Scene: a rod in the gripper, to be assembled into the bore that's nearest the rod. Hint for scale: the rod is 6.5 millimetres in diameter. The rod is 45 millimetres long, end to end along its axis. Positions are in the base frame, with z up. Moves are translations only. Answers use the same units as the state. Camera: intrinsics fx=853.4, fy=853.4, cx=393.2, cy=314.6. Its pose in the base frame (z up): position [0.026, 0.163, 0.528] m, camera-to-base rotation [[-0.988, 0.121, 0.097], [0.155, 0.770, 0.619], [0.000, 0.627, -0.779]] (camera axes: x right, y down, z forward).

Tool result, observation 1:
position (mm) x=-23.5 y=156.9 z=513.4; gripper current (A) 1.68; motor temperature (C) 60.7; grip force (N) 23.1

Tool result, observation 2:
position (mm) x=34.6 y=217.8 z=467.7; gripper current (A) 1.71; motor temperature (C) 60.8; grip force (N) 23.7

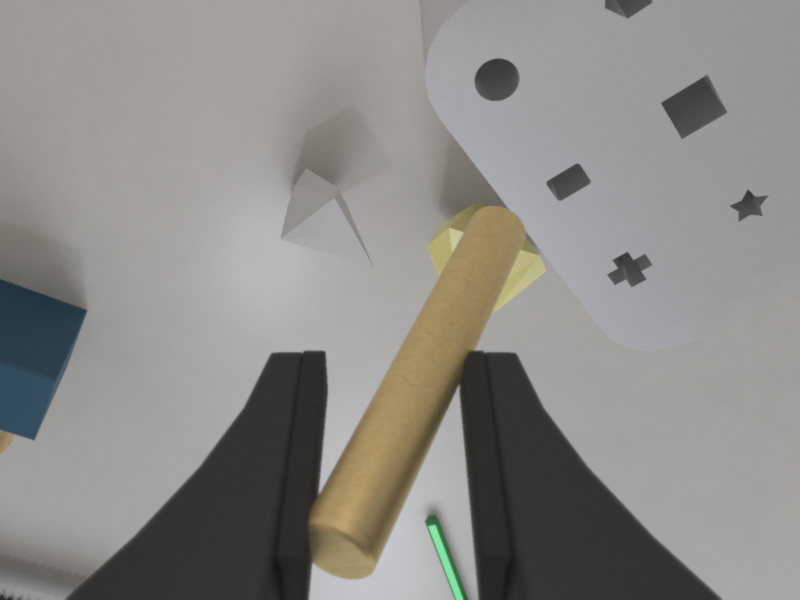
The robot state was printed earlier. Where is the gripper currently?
x=34.6 y=217.8 z=467.7
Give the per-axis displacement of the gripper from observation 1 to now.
x=58.1 y=60.9 z=-45.7
